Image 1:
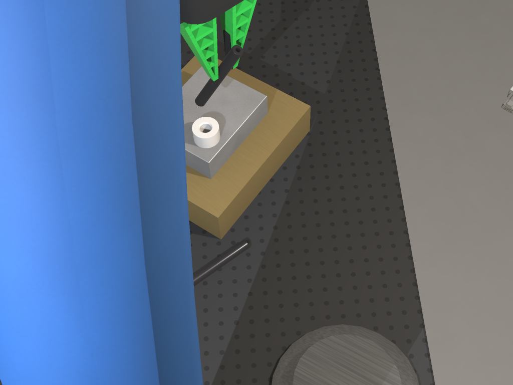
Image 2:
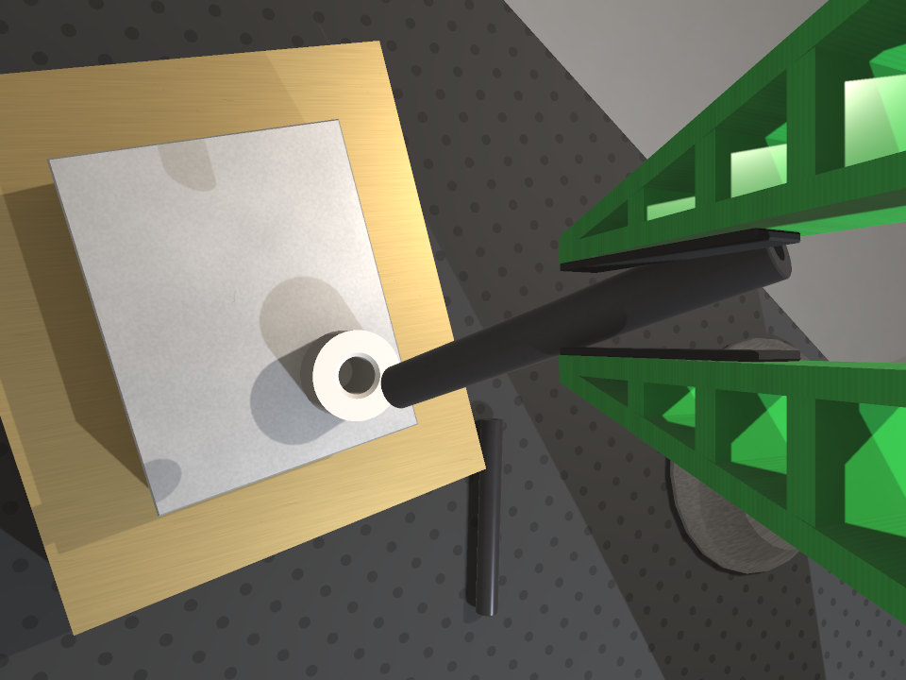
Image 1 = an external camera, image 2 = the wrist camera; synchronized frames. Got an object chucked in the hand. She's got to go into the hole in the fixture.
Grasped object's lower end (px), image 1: (200, 101)
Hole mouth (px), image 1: (205, 127)
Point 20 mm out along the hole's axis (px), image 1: (203, 111)
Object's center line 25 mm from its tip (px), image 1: (212, 84)
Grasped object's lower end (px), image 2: (397, 387)
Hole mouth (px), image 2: (358, 375)
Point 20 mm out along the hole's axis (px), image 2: (387, 380)
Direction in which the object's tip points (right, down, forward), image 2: [-0.70, 0.29, 0.65]
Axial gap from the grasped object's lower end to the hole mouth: 29.9 mm
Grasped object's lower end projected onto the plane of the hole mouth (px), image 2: (351, 378)
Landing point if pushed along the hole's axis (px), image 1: (203, 126)
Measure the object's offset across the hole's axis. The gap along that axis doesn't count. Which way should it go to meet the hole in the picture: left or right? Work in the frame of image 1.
Right
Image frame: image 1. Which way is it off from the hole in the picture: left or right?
Left
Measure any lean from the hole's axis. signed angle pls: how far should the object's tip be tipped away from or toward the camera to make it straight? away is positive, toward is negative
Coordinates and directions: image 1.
-10°
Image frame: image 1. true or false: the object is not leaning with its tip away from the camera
false
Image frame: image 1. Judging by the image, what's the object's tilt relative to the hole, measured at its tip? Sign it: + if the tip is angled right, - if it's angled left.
-26°
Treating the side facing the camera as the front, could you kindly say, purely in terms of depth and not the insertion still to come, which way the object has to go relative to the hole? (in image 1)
Toward the front
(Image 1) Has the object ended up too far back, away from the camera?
Yes
